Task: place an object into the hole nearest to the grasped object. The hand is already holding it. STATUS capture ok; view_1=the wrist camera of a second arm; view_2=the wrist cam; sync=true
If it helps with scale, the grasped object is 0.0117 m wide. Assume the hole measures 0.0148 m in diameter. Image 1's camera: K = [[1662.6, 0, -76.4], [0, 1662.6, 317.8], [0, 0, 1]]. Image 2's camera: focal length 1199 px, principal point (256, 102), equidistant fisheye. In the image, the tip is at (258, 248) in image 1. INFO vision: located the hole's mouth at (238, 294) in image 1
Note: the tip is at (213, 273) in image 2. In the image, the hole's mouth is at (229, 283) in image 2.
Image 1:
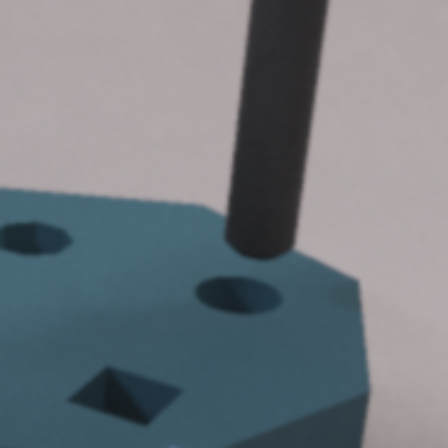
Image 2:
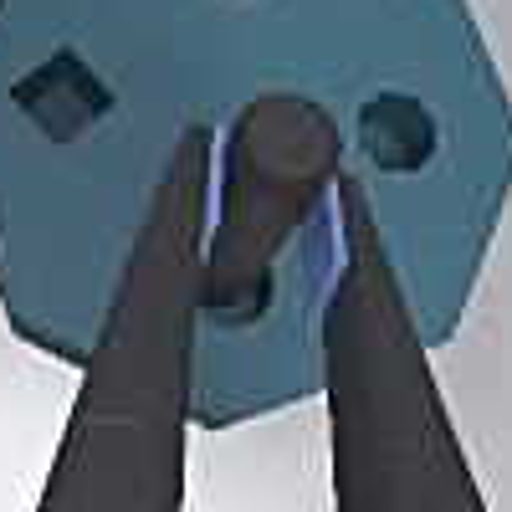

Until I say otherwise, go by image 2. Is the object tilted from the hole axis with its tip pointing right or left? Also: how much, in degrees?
2° right

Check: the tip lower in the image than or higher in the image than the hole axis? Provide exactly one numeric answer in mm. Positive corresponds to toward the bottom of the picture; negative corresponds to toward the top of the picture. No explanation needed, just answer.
1

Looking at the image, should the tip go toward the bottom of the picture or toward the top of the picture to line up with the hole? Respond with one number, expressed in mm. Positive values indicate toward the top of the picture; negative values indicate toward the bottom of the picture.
1

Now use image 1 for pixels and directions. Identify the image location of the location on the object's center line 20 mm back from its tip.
(272, 136)

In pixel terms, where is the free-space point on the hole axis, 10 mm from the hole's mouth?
(244, 241)

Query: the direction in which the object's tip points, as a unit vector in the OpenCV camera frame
[-0.01, 0.87, 0.49]

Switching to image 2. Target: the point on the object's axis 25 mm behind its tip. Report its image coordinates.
(234, 236)

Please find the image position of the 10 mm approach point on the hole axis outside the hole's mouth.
(240, 271)

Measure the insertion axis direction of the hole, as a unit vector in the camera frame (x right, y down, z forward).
[-0.19, 0.32, 0.93]

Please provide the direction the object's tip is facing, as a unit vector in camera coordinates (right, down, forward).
[-0.15, 0.34, 0.93]

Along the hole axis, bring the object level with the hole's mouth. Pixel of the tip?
(203, 285)

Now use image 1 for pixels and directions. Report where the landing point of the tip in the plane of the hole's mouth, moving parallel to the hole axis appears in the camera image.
(251, 305)
